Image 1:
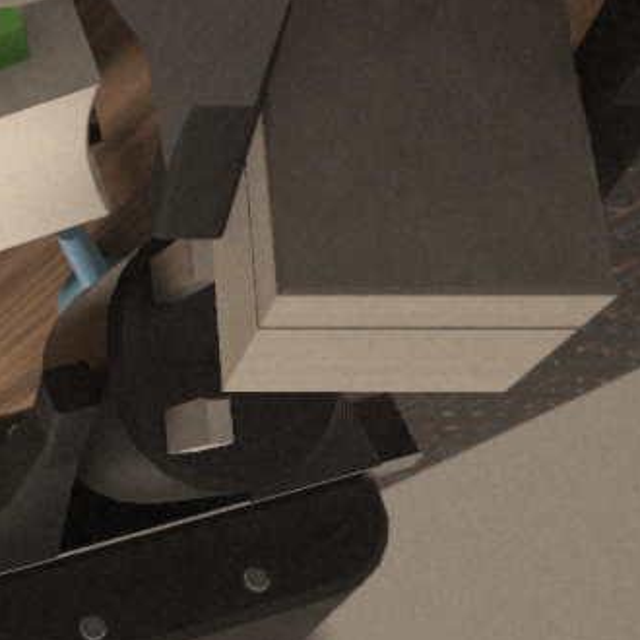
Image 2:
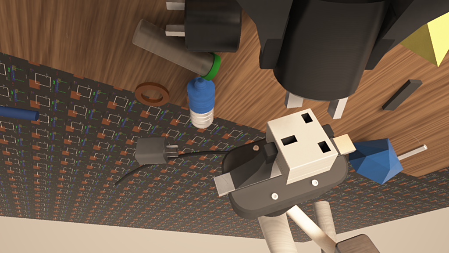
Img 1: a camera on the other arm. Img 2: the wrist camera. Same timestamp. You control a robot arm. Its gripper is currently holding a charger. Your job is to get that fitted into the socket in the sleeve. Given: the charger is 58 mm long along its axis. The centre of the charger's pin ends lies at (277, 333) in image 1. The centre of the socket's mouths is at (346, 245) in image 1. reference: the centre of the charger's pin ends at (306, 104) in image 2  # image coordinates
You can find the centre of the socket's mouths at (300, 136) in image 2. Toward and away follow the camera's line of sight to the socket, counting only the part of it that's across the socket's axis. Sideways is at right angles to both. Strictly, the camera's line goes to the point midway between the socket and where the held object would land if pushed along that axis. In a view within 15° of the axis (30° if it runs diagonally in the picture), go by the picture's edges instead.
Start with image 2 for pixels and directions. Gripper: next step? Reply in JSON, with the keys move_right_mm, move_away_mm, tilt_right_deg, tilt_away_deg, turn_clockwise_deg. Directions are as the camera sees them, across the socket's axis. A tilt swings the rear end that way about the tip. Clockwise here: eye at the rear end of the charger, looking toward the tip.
{"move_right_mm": 1.2, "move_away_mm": -1.9, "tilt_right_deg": 0, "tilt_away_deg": -17, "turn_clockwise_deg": -6}
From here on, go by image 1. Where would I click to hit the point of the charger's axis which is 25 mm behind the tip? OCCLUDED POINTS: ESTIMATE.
(207, 362)
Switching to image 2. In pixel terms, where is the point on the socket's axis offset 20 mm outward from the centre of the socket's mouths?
(305, 117)
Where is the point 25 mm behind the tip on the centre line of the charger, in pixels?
(317, 60)
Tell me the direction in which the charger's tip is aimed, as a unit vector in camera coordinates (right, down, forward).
[0.00, 0.76, 0.65]
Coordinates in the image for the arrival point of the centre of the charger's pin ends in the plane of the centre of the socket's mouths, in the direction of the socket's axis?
(299, 133)
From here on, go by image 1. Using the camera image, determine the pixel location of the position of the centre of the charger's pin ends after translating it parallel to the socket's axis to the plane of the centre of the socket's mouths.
(343, 226)
